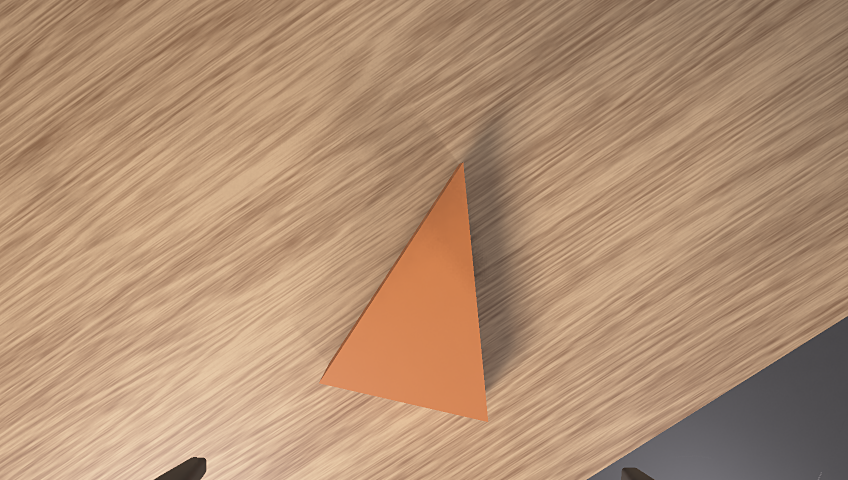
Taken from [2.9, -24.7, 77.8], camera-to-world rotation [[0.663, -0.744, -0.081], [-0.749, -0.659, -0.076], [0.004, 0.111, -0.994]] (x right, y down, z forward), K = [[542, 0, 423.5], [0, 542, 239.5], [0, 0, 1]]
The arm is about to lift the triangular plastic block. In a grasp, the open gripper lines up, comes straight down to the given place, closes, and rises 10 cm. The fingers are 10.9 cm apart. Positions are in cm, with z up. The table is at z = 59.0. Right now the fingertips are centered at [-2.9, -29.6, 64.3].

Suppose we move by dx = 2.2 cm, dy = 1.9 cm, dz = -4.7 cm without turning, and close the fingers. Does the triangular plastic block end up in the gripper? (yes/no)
yes

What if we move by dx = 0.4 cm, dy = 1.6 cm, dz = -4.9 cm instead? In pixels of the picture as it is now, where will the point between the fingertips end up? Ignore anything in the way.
[390, 359]

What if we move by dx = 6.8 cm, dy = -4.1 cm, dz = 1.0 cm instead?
[729, 396]

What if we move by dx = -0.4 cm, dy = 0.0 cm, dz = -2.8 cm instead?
[407, 432]

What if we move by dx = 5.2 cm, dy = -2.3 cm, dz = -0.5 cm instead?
[609, 377]

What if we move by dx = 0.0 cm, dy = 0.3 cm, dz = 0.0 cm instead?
[405, 463]

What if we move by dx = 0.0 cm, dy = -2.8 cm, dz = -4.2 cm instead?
[477, 456]
